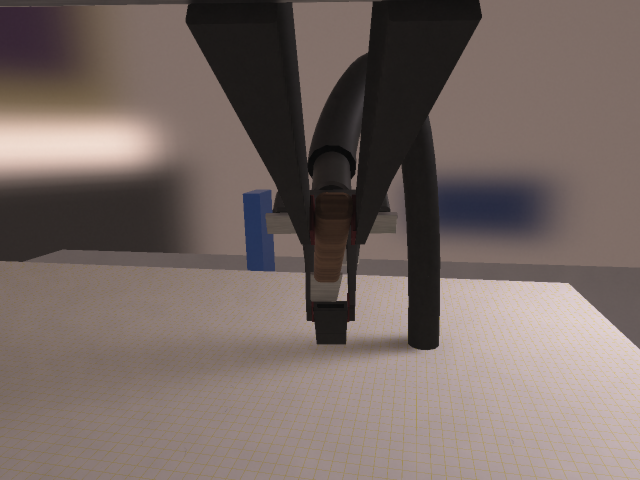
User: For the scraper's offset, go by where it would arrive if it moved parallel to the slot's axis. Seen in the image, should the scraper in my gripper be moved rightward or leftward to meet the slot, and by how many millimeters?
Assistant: Rightward, 4.8 mm
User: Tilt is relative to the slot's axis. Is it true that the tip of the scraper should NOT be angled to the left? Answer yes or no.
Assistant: yes
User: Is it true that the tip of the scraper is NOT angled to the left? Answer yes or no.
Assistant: no
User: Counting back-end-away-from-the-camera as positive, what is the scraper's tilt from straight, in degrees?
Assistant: -13 degrees
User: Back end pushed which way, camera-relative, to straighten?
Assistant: Away from the camera.
